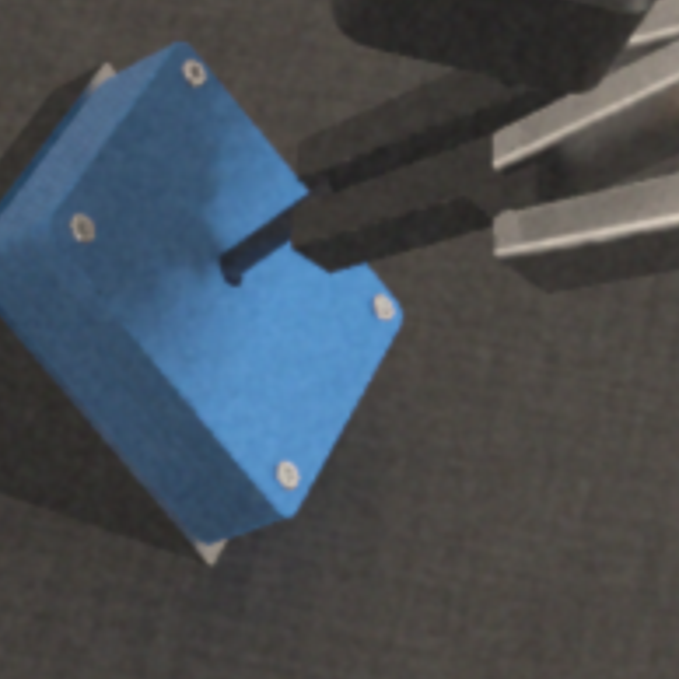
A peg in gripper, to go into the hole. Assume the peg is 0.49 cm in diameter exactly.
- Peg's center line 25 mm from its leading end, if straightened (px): [337, 217]

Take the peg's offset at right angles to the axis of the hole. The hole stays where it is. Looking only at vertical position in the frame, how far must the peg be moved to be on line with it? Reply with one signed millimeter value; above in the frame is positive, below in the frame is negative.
-1.1 mm

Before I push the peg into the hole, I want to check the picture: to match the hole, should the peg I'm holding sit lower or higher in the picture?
lower
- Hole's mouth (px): [231, 272]

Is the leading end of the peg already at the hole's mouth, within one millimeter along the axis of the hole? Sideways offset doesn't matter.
Yes
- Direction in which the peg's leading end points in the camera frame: [-0.58, 0.48, 0.66]
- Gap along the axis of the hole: 0.5 mm

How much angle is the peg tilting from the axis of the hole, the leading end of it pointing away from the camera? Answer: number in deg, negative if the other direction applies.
+3
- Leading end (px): [229, 265]
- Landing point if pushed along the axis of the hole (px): [227, 266]

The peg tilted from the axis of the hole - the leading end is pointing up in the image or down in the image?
Down

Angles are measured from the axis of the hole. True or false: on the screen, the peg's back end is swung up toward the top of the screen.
True
